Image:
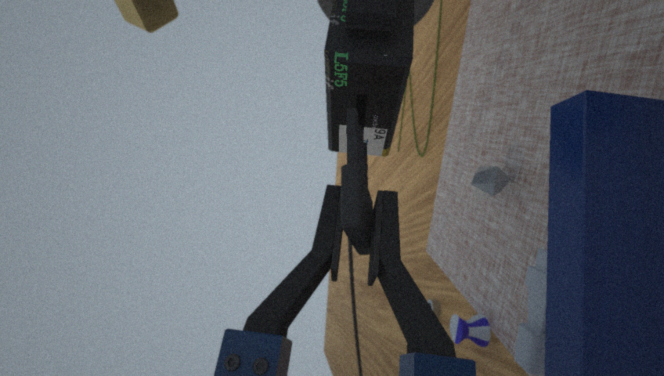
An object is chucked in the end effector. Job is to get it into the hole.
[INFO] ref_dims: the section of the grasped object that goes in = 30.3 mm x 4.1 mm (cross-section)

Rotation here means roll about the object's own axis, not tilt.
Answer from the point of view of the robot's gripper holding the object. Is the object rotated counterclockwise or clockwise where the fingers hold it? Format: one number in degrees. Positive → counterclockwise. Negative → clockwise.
13
